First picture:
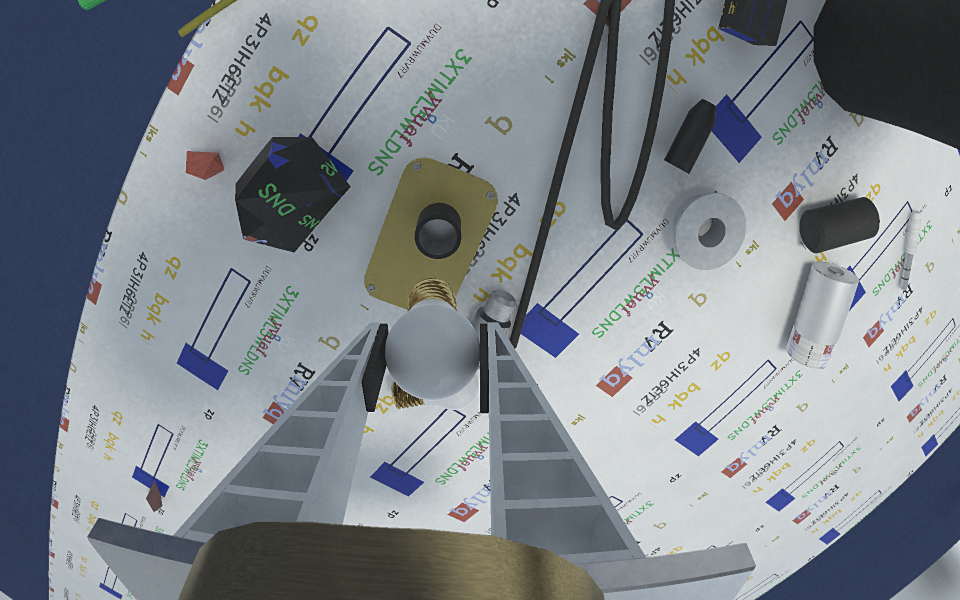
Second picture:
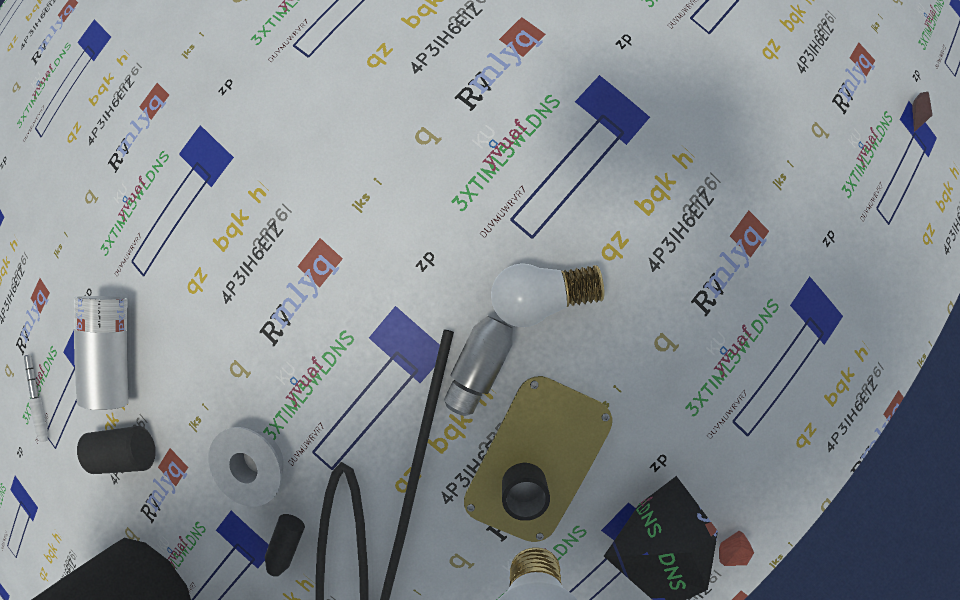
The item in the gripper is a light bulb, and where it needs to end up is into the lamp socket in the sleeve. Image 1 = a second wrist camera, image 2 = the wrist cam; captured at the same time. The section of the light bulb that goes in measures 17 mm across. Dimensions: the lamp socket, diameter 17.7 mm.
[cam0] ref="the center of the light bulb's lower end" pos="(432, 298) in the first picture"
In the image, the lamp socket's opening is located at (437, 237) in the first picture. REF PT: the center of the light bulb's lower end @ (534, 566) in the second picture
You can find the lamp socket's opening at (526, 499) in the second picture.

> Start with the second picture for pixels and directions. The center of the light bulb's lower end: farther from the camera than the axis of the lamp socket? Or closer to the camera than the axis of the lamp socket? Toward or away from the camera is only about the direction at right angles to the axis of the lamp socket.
Closer
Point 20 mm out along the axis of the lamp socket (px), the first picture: (436, 253)
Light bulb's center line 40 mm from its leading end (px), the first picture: (432, 361)
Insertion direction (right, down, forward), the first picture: [-0.04, -0.46, 0.89]
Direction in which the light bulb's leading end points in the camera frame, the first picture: [-0.09, -0.45, 0.89]
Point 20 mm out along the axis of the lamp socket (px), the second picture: (528, 518)
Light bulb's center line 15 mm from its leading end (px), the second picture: (535, 590)
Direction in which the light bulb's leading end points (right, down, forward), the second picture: [0.08, -0.02, 1.00]
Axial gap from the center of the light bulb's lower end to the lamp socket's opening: 60.7 mm
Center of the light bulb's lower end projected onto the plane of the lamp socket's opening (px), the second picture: (526, 497)
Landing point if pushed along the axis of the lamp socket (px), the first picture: (437, 239)
